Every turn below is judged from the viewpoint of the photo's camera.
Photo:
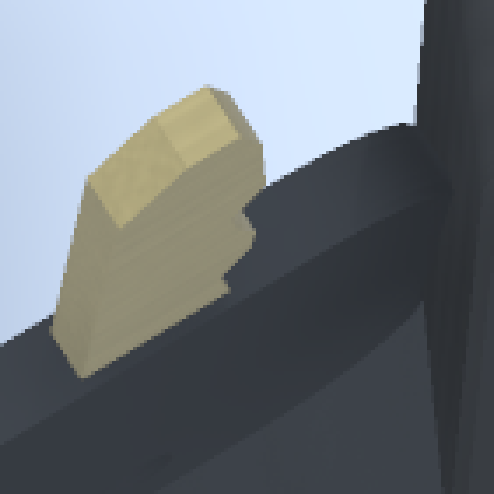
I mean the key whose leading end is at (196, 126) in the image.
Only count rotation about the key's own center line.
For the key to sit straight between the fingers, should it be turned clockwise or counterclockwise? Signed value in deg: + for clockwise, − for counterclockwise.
29
